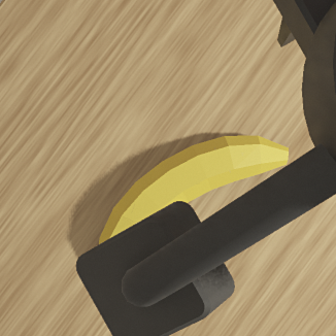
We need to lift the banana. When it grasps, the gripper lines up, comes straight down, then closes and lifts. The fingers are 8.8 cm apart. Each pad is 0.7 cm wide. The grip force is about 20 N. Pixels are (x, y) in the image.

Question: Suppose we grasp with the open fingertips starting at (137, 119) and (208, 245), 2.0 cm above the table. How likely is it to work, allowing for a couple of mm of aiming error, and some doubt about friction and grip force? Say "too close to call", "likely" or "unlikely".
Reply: too close to call
